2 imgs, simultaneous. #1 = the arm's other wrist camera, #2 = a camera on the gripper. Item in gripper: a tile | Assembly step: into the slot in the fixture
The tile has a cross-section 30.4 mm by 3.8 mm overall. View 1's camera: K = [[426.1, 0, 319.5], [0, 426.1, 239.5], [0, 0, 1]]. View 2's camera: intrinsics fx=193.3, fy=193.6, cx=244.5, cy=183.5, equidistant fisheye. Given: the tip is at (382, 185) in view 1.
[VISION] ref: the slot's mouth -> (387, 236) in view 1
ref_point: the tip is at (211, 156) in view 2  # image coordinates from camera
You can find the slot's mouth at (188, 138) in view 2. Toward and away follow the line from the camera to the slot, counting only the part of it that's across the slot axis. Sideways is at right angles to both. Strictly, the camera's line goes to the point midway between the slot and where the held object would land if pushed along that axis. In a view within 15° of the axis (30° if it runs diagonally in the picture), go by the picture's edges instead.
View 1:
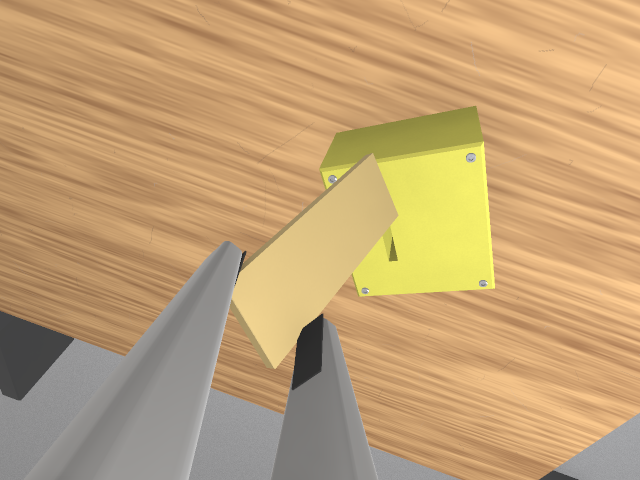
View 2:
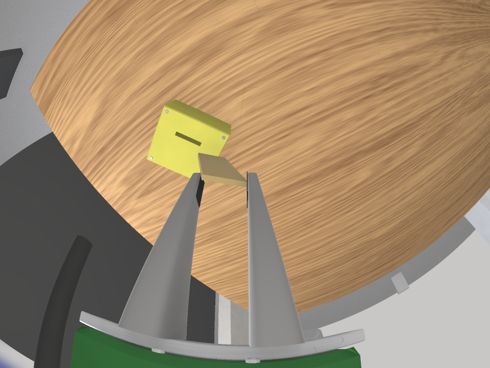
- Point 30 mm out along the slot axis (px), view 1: (381, 275)
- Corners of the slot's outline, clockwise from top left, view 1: (376, 209), (386, 208), (398, 260), (388, 261)
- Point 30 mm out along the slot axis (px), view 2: (181, 148)
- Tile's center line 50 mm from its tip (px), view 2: (217, 166)
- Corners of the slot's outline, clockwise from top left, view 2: (176, 131), (201, 142), (199, 146), (174, 135)
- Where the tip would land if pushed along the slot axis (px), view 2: (212, 153)
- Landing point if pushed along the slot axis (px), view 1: (384, 177)

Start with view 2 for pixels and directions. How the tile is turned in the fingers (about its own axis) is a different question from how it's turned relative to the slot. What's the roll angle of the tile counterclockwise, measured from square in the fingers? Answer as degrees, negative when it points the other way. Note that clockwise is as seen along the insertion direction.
-14.3

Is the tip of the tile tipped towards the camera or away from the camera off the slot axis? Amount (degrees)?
Away, 18.0°

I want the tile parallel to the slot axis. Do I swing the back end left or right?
Left

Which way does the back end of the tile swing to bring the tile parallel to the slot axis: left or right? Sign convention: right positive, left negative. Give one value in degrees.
-4.6

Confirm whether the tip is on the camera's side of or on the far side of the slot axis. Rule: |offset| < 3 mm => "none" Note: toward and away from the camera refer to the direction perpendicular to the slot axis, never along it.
Far side

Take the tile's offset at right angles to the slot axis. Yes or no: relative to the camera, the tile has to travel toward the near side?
Yes

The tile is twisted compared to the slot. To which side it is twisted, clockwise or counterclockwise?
Counterclockwise

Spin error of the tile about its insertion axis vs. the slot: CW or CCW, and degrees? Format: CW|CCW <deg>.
CCW 12.4
